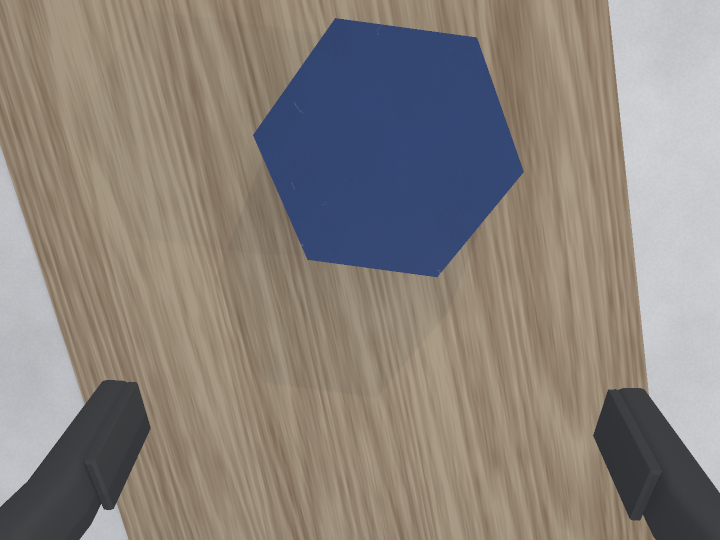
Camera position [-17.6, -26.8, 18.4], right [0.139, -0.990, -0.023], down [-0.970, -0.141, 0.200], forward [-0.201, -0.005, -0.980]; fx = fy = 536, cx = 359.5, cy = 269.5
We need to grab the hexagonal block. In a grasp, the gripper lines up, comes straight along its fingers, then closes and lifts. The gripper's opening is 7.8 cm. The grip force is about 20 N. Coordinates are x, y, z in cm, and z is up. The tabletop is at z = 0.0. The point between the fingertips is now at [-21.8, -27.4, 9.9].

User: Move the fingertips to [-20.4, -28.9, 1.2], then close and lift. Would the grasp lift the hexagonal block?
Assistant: No

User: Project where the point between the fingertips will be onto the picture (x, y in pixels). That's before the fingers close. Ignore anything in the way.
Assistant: [423, 255]

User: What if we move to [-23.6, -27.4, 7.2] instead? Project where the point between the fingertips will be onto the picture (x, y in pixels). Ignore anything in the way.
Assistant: [359, 428]

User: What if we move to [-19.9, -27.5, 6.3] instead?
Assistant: [389, 263]
